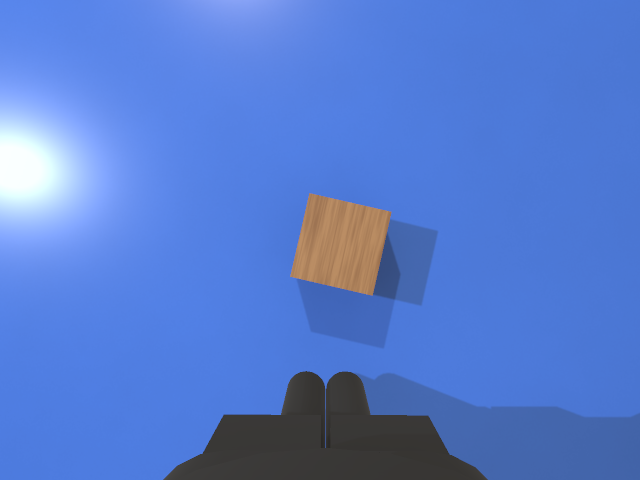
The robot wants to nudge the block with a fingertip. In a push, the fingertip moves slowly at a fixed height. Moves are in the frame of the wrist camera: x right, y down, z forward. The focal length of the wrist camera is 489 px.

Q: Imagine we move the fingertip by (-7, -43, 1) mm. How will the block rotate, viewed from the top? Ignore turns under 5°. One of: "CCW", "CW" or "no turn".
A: CW

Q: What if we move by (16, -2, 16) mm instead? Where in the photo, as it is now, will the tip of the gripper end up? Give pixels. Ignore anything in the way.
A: (367, 372)

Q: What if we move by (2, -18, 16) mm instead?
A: (331, 328)

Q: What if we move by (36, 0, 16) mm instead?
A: (422, 376)

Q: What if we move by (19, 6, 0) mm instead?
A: (381, 407)
